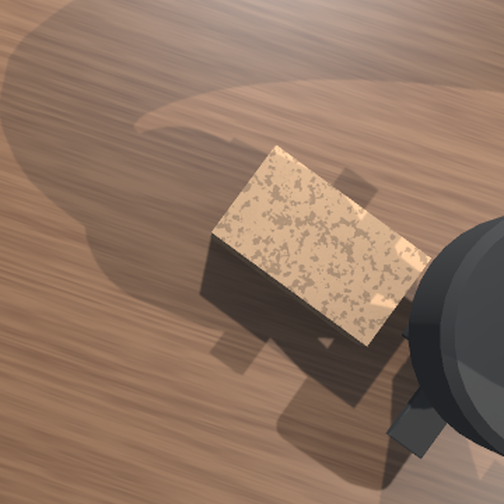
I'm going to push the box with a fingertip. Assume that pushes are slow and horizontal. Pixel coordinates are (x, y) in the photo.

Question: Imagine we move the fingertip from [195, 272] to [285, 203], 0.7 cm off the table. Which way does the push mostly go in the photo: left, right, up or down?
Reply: right

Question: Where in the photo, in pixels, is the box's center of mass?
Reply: [317, 247]

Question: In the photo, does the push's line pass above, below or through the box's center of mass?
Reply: Above it

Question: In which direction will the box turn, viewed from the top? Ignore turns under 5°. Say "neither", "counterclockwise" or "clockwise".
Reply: clockwise
